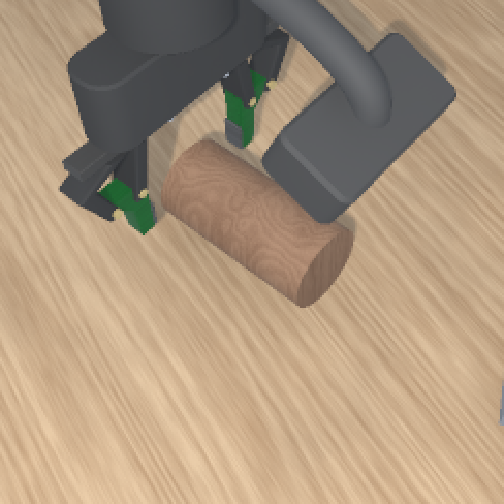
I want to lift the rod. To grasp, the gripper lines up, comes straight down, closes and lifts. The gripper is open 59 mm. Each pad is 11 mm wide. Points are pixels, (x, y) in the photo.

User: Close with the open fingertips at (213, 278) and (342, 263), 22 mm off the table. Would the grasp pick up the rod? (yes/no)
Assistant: no
